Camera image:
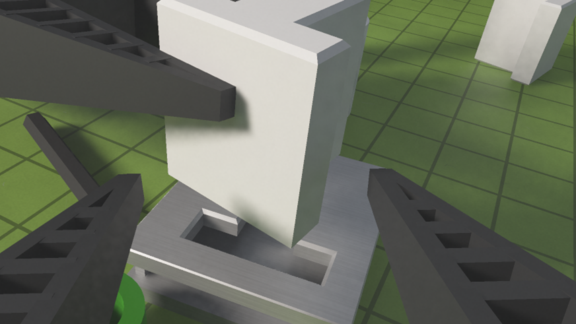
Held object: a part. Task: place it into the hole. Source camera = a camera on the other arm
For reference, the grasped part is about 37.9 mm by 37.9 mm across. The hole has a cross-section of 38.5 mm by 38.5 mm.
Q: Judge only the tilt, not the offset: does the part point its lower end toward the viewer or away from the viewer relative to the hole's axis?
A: away
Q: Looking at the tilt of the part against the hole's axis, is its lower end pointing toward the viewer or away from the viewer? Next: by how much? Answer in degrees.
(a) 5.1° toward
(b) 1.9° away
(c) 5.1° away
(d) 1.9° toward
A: b
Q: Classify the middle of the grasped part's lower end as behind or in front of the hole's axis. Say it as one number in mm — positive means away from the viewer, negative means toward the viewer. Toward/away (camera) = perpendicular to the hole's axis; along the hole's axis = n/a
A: -6
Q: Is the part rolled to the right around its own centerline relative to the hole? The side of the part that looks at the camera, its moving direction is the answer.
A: no
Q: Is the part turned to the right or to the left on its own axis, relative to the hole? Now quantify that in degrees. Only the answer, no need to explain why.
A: 17.0° left
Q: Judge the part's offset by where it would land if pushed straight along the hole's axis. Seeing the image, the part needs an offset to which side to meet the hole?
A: The right
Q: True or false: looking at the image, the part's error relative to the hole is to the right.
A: False
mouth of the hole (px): (275, 214)
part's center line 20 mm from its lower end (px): (280, 108)
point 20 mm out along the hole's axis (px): (282, 157)
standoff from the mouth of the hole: 18 mm
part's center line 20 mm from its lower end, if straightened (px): (281, 107)
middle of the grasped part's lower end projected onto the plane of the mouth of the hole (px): (268, 227)
